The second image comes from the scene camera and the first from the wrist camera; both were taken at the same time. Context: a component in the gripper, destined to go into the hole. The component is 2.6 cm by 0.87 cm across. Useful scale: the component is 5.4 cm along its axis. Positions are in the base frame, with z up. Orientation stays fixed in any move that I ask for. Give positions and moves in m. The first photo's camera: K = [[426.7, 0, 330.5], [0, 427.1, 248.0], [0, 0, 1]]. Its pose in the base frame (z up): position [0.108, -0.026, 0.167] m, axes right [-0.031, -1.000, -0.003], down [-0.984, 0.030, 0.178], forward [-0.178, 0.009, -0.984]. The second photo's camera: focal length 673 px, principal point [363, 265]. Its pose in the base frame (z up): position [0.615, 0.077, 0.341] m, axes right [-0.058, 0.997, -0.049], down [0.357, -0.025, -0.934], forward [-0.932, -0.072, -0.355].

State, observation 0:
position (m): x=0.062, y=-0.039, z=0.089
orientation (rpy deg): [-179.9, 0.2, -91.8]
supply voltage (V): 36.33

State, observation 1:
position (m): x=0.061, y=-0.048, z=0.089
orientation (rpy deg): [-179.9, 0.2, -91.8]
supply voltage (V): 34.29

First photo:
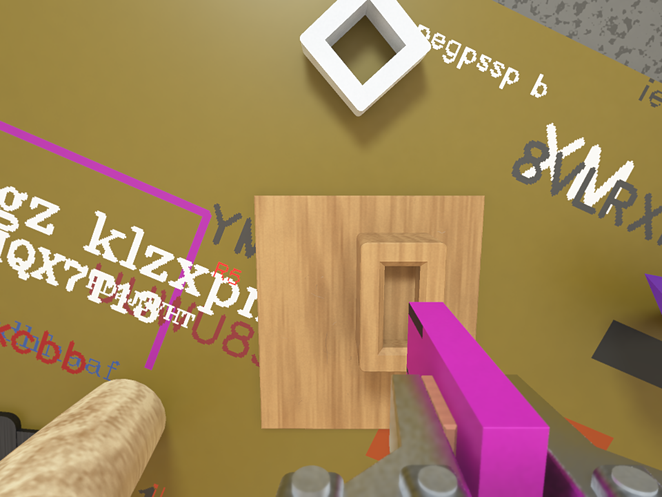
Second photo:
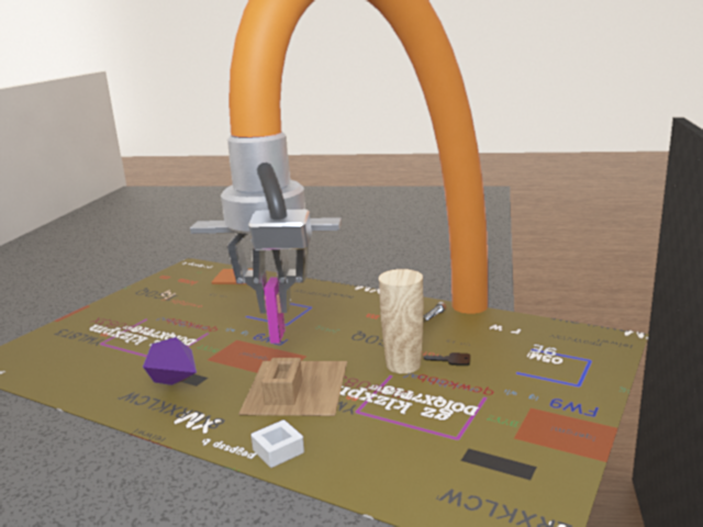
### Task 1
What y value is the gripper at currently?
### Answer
-0.048 m
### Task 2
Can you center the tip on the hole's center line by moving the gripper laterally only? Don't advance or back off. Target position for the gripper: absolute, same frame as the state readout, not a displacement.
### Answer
x=0.060, y=-0.048, z=0.089
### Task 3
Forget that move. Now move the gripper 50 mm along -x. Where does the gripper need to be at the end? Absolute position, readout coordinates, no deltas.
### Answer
x=0.011, y=-0.048, z=0.089
